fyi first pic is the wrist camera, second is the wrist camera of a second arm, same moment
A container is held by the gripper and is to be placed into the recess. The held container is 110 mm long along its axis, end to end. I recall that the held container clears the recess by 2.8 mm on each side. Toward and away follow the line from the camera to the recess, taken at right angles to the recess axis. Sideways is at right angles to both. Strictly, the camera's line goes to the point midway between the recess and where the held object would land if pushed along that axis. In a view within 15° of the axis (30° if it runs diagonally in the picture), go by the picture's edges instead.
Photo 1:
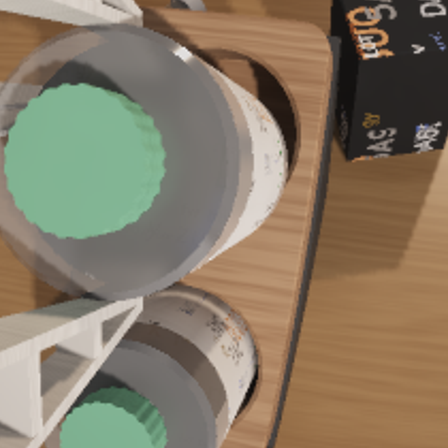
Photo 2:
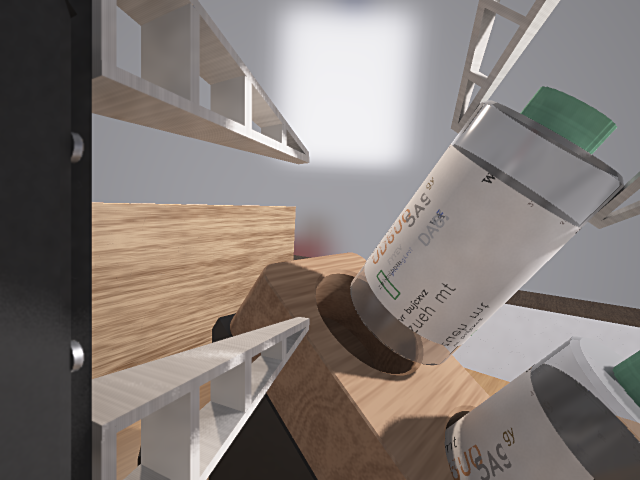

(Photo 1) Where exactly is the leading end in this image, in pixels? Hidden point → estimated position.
(205, 163)

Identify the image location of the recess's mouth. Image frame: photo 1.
(208, 134)

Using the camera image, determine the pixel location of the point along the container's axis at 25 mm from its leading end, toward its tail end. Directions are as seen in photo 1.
(187, 163)

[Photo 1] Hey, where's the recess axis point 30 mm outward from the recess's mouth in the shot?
(187, 134)

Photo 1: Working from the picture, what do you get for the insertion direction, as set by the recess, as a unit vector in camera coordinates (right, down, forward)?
[0.28, -0.02, 0.96]

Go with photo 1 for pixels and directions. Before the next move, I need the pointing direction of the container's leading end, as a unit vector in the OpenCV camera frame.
[0.28, 0.03, 0.96]

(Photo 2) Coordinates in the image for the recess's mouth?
(370, 316)

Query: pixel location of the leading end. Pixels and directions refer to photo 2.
(397, 317)

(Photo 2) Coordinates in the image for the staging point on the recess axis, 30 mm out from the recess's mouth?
(407, 275)

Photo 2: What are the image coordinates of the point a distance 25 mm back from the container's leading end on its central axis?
(429, 280)

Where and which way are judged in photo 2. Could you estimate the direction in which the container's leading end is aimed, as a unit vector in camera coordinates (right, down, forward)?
[-0.47, 0.77, 0.43]

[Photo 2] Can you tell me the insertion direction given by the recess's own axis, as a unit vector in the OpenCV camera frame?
[-0.50, 0.74, 0.45]

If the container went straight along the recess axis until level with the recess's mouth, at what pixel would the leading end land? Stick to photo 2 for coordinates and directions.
(385, 330)

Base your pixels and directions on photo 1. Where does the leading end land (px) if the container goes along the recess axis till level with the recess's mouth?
(211, 162)

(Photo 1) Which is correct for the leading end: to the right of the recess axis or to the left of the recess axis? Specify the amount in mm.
right, 1.1 mm

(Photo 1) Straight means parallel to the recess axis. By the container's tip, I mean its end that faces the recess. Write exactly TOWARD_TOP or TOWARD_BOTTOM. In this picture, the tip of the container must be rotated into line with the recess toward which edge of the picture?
TOWARD_TOP

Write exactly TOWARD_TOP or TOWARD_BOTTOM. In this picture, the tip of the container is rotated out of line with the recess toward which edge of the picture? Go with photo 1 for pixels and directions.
TOWARD_BOTTOM

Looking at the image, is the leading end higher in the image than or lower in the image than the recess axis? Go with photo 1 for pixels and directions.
lower

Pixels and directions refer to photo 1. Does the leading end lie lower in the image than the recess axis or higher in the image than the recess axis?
lower

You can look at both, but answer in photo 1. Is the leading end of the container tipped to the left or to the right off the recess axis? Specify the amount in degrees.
left, 0.2 deg
